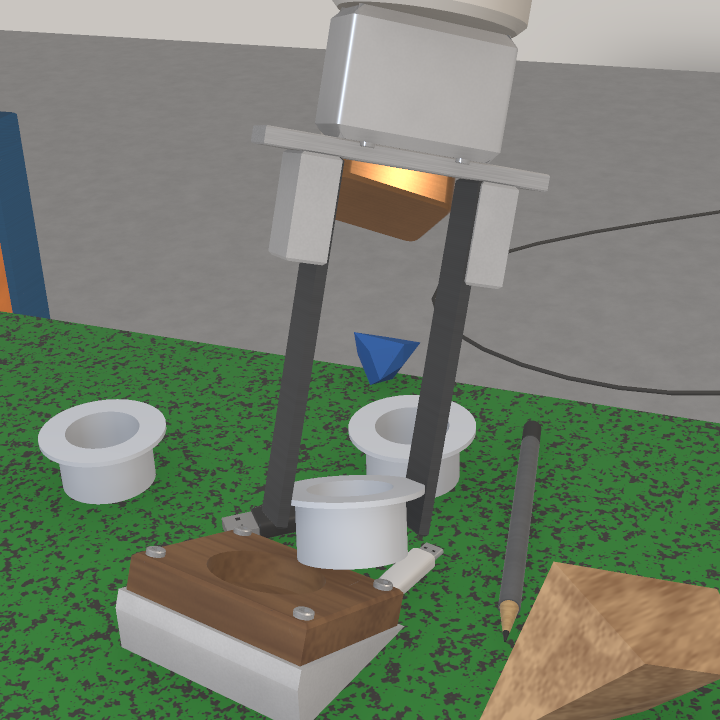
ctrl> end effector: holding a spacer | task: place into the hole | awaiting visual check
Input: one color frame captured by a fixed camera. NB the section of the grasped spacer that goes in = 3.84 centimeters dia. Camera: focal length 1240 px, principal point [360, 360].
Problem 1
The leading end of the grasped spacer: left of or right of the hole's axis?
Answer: Right

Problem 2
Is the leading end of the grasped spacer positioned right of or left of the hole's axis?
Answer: Right

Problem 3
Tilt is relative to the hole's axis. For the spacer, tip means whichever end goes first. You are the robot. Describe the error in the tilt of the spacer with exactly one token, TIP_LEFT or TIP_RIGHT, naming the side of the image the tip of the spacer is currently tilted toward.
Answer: TIP_RIGHT

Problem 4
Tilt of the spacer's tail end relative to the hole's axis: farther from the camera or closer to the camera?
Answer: Farther

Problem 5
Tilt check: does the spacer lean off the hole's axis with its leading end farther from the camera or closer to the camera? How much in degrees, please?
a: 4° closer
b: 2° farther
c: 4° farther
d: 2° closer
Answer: a

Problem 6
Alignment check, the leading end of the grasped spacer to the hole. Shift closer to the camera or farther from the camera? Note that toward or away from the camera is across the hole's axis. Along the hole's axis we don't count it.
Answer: Closer

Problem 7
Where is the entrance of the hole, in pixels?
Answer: [266, 571]

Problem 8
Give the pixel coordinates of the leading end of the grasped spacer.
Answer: [352, 555]

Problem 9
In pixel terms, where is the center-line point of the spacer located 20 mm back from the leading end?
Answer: [350, 498]

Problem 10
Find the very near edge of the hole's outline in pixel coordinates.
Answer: [260, 591]

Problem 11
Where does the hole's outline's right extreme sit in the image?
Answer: [325, 582]

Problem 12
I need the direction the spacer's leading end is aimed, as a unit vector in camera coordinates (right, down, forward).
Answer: [0.04, 1.00, 0.08]

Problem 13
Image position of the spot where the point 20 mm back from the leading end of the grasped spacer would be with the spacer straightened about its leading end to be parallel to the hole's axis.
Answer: [362, 500]

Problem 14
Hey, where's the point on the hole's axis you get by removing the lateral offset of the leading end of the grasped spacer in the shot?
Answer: [269, 553]

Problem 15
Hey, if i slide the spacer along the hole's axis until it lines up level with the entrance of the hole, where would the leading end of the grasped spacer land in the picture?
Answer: [349, 573]
